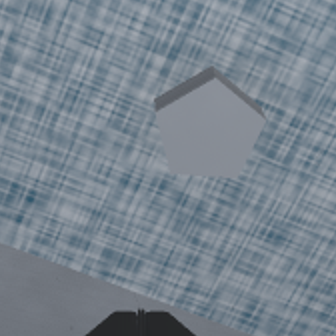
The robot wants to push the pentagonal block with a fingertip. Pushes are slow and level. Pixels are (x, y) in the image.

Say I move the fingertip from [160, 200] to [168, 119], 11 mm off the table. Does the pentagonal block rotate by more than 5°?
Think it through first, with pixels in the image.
In the image, it goes mostly up.
The center of mass is at [207, 126].
The push's line passes left of the center of mass.
Pushing up, left of the center of mass, turns it clockwise.
Answer: Yes.
